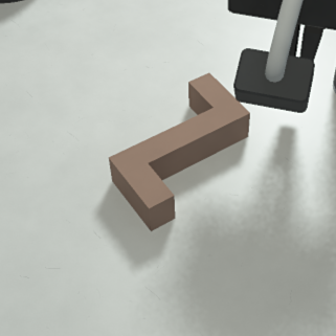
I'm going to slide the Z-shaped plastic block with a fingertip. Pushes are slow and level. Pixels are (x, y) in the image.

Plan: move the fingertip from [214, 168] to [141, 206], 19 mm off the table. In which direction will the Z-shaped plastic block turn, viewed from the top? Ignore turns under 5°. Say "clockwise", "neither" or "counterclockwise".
clockwise
